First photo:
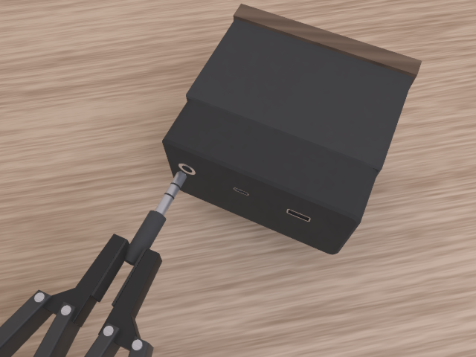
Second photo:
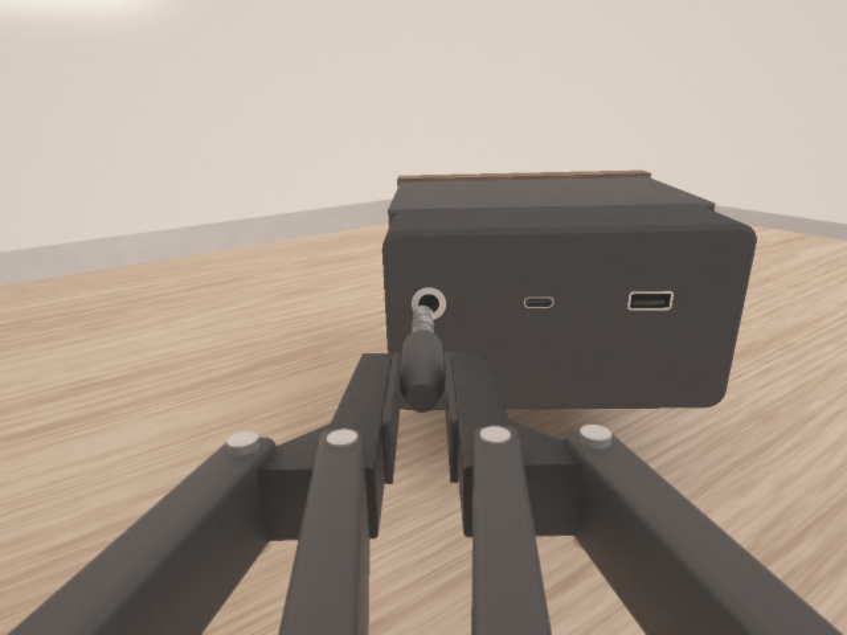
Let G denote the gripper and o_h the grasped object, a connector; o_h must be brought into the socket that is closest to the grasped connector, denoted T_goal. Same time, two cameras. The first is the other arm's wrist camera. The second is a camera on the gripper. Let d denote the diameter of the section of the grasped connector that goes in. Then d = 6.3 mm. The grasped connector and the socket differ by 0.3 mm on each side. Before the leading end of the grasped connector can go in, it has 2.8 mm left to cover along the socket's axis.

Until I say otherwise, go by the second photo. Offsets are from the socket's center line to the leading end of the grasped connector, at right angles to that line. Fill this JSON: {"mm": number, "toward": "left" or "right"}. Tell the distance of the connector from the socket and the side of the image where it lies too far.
{"mm": 1.6, "toward": "left"}
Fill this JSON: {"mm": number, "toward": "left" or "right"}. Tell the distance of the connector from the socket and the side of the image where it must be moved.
{"mm": 1.6, "toward": "right"}
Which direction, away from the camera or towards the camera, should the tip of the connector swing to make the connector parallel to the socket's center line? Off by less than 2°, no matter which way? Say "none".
towards
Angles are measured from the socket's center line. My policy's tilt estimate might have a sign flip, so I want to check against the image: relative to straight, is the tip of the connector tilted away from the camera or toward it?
The tip is tilted away from the camera.
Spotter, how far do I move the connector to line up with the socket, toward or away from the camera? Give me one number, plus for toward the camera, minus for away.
+2.6 mm
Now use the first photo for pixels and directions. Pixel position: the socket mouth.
(187, 169)
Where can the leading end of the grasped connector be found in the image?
(182, 173)
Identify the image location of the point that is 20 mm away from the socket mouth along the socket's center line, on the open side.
(170, 197)
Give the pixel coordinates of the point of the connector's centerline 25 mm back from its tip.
(162, 208)
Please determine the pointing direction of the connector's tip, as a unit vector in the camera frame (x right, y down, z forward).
[0.39, -0.79, 0.48]
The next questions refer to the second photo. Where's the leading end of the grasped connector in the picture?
(423, 314)
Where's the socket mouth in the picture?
(428, 303)
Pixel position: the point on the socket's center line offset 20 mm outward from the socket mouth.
(427, 328)
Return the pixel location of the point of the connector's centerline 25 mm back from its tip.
(422, 341)
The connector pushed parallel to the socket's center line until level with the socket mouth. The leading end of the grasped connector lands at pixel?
(423, 311)
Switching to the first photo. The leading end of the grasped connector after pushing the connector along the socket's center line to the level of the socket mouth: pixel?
(184, 169)
